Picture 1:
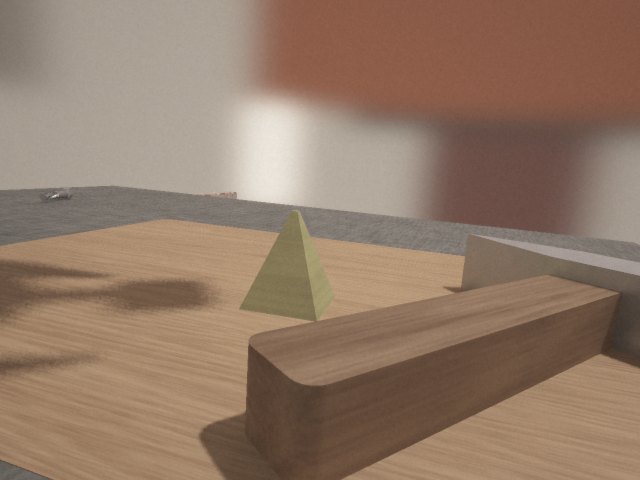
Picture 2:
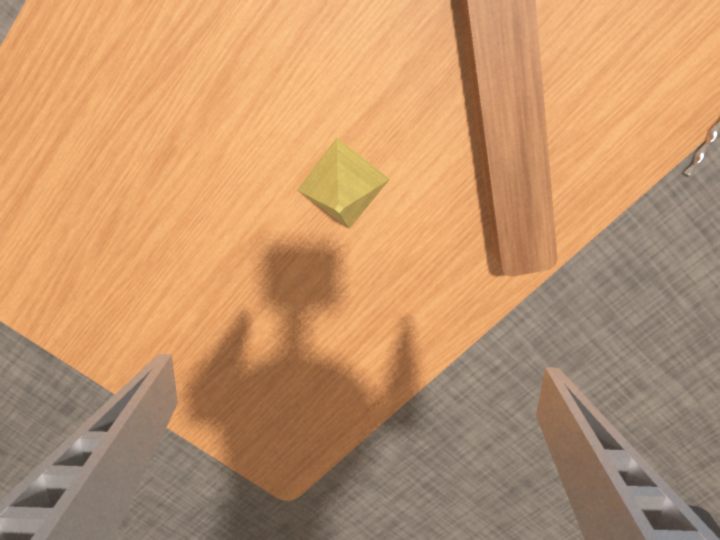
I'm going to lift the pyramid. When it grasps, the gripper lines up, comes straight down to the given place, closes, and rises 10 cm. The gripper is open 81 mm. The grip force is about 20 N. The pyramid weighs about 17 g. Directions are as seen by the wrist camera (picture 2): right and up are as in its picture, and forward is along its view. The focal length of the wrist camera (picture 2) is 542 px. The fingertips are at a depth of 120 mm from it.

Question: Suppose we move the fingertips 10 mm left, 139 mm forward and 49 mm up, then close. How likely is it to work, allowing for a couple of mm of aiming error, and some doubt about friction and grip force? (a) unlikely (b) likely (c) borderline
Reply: a

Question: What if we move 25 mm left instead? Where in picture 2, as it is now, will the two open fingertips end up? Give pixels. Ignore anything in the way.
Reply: (64, 379) and (429, 392)

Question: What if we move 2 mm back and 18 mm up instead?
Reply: (171, 299) and (543, 312)

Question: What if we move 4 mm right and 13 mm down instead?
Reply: (194, 437) and (559, 450)

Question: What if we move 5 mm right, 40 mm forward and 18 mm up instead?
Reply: (238, 290) and (513, 299)

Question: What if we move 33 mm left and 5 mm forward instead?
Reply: (41, 374) and (391, 387)

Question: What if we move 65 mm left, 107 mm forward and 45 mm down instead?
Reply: (105, 435) and (298, 442)
